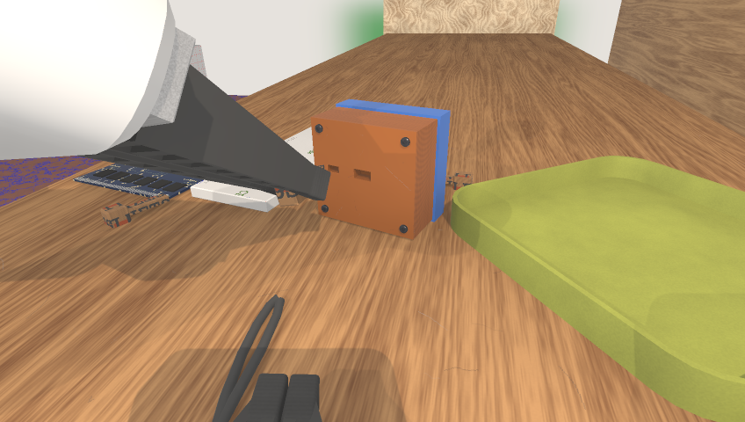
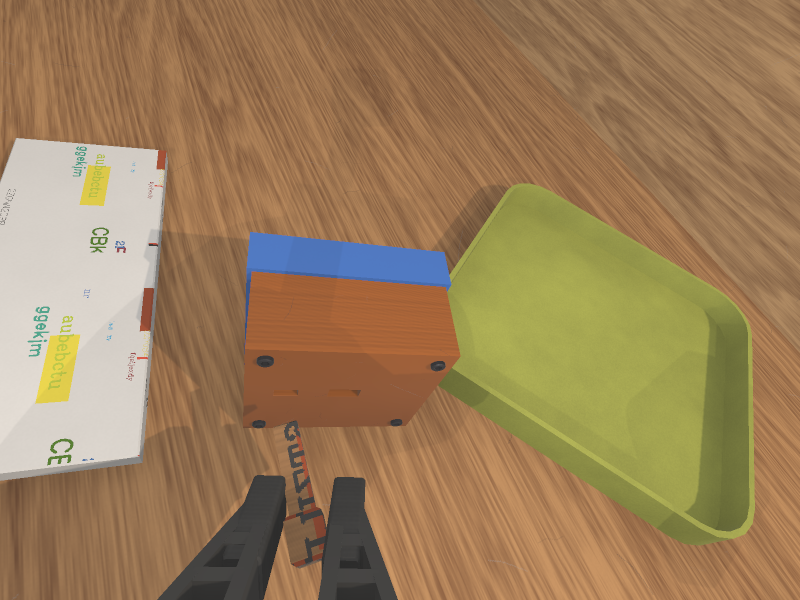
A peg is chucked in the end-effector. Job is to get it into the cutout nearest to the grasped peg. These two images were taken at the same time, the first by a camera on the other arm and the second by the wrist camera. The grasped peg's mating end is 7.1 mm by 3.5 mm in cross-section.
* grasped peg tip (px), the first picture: (319, 168)
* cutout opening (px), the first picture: (333, 169)
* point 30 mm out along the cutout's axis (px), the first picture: (298, 188)
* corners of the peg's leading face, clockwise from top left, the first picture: (312, 166), (324, 164), (326, 171), (314, 172)
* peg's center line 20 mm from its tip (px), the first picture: (302, 182)
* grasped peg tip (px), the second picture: (285, 424)
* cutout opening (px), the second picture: (285, 392)
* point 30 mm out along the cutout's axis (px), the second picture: (282, 491)
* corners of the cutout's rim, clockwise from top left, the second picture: (274, 390), (298, 390), (297, 395), (273, 395)
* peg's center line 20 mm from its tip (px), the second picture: (299, 493)
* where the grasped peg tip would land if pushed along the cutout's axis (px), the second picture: (286, 386)
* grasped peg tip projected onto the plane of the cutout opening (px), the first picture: (332, 161)

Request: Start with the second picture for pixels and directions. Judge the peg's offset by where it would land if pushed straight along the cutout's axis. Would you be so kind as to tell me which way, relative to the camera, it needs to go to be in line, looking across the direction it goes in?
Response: Away from the camera

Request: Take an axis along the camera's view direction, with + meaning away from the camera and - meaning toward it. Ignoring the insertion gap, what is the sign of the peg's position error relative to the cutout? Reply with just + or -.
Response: -

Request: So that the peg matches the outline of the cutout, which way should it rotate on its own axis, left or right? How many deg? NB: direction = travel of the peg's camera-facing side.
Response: 13 degrees right

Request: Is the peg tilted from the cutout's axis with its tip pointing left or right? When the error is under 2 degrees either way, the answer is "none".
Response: left

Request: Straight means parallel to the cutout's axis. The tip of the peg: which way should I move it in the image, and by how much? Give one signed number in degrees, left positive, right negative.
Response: -12°

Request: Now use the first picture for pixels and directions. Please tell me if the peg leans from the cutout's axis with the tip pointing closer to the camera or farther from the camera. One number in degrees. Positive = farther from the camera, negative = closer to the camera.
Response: 11

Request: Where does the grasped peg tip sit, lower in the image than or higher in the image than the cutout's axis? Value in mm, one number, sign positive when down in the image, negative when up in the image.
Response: -3.9
